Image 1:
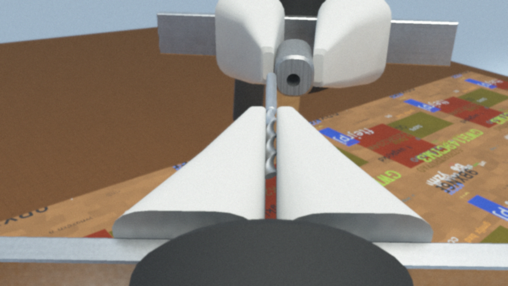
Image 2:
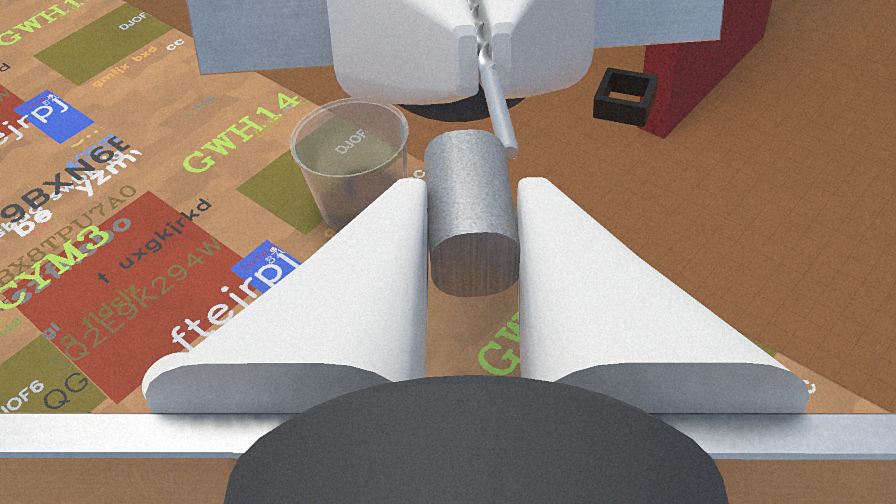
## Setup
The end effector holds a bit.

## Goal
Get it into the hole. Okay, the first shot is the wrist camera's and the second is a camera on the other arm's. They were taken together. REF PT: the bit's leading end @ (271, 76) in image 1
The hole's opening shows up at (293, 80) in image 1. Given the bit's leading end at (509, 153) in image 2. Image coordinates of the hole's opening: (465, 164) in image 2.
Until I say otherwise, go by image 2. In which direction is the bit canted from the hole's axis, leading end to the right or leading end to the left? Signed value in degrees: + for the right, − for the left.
3
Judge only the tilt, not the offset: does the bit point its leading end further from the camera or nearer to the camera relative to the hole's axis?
nearer
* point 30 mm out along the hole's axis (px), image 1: (293, 113)
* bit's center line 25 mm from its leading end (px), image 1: (271, 110)
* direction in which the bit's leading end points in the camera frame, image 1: [0.03, -0.53, 0.85]
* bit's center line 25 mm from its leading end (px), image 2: (490, 78)
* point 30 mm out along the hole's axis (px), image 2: (454, 62)
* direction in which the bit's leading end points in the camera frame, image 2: [0.09, 0.67, -0.74]
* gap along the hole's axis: 0.8 mm
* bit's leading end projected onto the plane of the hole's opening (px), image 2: (510, 156)
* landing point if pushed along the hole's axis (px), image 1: (271, 76)
